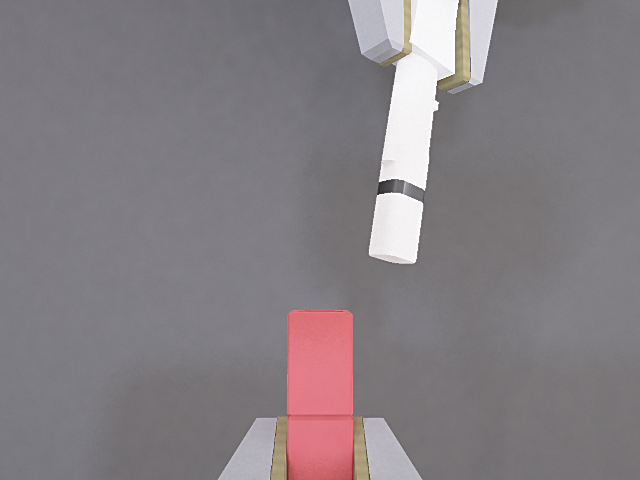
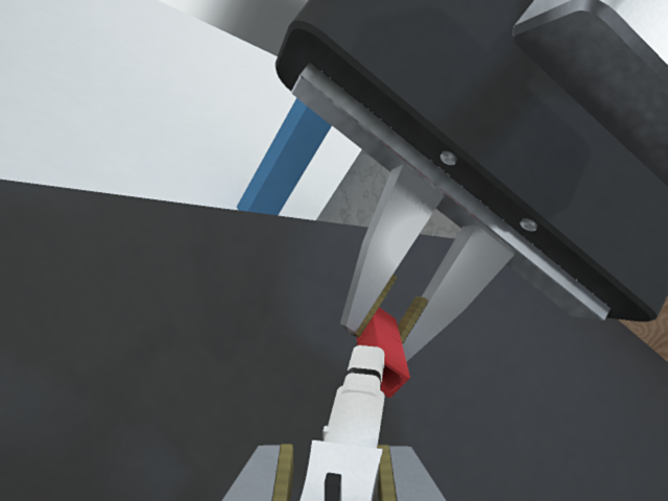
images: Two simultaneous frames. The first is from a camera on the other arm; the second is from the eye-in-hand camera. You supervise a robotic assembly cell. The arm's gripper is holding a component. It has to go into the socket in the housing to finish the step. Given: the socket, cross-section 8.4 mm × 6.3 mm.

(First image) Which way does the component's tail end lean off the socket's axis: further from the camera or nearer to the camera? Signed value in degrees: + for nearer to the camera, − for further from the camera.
-4.7

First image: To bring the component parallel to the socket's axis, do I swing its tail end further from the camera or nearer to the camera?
Nearer

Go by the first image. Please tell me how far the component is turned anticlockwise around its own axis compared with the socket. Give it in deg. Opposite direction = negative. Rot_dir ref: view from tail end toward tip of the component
+37.5

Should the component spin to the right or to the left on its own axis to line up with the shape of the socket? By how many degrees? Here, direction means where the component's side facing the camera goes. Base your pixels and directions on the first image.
37.5° left

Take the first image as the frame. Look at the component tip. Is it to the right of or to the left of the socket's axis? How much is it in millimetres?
12.6 mm right

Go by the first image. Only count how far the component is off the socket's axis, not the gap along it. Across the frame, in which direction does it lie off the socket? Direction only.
right

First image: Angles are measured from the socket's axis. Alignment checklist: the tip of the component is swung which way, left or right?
left

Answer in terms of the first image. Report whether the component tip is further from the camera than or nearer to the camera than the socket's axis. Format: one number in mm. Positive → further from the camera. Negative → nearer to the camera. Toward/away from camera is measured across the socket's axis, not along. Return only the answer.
-5.9

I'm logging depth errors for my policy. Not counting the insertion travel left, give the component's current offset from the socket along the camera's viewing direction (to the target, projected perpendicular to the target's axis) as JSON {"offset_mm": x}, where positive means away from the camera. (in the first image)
{"offset_mm": -5.9}
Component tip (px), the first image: (392, 259)
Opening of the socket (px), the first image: (319, 311)
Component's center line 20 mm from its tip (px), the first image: (407, 147)
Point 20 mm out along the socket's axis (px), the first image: (319, 201)
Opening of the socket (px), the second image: (385, 378)
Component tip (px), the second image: (368, 356)
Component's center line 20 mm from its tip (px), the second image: (358, 405)
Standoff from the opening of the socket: 9.0 mm
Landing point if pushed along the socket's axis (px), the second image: (366, 337)
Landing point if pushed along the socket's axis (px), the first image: (392, 313)

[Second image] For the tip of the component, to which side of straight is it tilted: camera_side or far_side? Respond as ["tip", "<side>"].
["tip", "far_side"]

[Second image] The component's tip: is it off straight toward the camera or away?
Away, by 3.9°.

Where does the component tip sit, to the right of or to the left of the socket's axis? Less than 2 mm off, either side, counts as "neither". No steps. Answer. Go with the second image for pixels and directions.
Left

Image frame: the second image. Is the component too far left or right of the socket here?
left
